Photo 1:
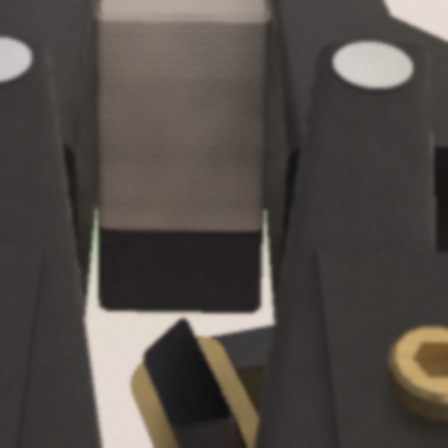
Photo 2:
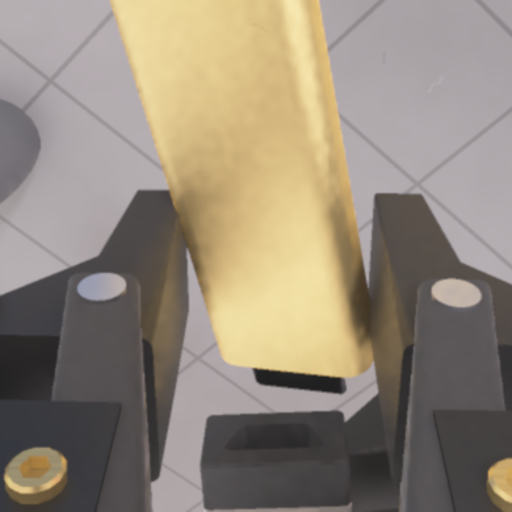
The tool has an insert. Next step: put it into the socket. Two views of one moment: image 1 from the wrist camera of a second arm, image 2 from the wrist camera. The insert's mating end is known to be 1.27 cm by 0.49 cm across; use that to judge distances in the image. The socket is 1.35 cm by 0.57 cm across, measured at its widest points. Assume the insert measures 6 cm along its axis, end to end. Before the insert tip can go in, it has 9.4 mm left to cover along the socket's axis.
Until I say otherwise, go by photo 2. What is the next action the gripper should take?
Tilt the insert's rear end 7.6° right and 17.6° to the far side, pivoting on its tip. Turn it 17.6° counterclockwise, as seen from its rear end. Move the insert 4.6 mm left. Then guide it straight in.

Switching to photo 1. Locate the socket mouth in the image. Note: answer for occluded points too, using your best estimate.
(180, 238)

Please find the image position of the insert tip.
(182, 375)

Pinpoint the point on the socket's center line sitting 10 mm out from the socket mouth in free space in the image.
(179, 344)

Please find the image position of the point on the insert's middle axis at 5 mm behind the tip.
(200, 420)

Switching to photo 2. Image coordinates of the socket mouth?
(274, 436)

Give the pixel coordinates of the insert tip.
(304, 376)

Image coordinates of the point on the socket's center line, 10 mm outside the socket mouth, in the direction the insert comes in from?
(270, 372)

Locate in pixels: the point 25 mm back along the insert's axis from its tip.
(270, 236)

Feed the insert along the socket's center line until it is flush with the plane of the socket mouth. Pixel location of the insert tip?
(307, 436)

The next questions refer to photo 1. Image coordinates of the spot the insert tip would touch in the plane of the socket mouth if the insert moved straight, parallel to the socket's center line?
(183, 273)

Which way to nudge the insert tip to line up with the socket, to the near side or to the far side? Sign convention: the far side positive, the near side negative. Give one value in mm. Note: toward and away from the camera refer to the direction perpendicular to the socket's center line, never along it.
4.6

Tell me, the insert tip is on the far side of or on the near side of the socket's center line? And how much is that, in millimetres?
4.6 mm to the near side
